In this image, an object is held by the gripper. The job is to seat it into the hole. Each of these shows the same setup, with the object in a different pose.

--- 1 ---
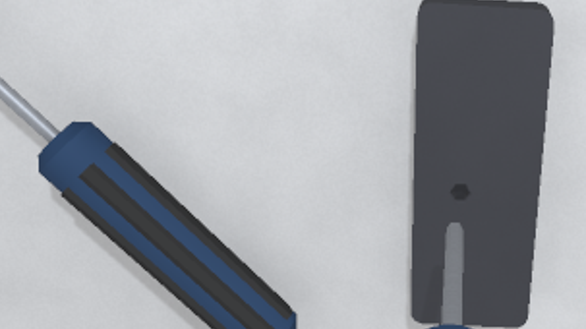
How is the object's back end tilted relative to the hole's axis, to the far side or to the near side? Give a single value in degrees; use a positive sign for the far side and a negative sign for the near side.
-0.5
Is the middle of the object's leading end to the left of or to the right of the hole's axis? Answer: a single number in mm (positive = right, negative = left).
-1.1
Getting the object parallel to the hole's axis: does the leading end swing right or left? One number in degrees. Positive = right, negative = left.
-0.1
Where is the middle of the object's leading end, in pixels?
(454, 229)

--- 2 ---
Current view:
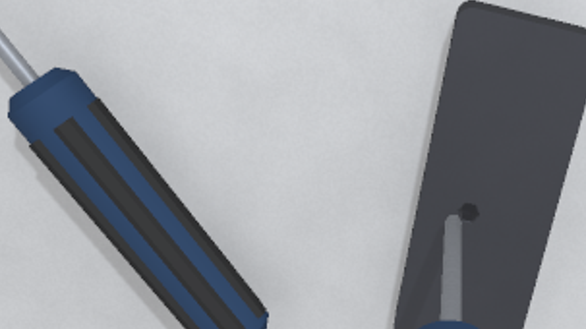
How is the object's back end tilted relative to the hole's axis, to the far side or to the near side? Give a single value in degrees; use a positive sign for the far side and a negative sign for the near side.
0.4
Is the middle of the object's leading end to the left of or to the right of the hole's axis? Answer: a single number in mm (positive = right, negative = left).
-3.7
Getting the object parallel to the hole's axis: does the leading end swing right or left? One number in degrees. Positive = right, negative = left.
-0.2
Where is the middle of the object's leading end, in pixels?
(453, 221)

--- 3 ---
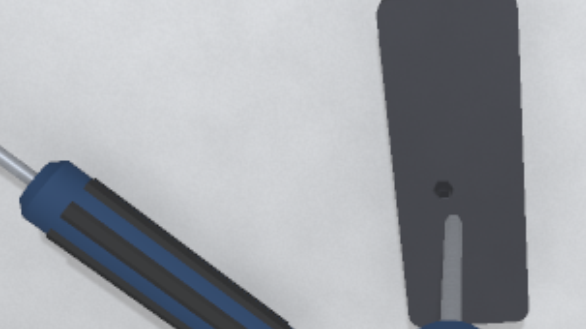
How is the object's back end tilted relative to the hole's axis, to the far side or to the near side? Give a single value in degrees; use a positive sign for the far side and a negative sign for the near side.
0.0
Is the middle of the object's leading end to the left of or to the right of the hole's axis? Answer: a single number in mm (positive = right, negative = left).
2.8
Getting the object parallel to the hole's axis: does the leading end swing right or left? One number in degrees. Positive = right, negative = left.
0.0
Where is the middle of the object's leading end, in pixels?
(453, 221)
